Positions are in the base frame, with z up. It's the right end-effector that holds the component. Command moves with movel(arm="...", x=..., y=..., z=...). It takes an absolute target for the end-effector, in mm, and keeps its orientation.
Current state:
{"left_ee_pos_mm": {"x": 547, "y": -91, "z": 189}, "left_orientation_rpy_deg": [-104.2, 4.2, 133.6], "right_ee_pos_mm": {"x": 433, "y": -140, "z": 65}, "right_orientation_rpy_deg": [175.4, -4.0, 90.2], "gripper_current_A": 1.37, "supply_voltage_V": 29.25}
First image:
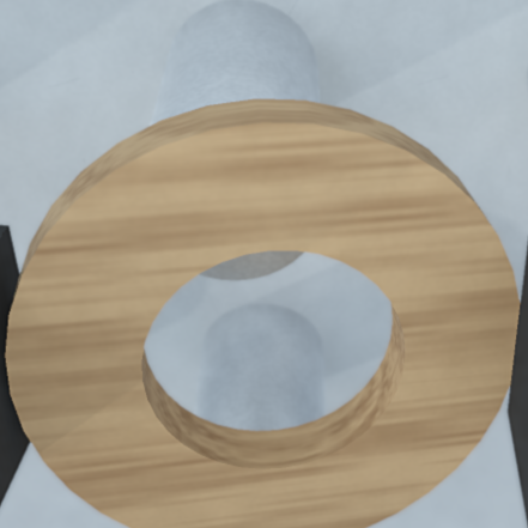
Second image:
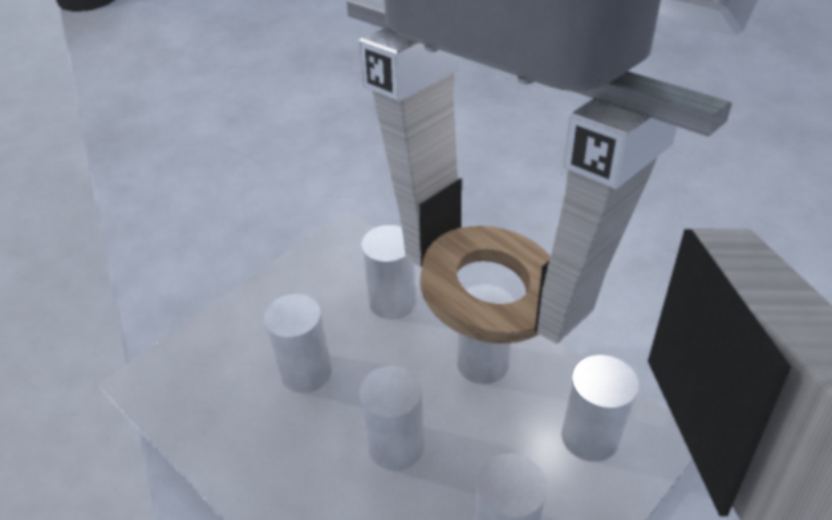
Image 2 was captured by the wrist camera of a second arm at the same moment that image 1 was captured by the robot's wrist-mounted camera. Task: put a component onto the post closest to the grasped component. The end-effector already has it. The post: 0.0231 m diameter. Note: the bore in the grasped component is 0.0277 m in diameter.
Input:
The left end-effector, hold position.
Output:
movel(arm="left", x=547, y=-91, z=189)

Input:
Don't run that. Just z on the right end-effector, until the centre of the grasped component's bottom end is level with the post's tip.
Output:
movel(arm="right", x=433, y=-140, z=47)
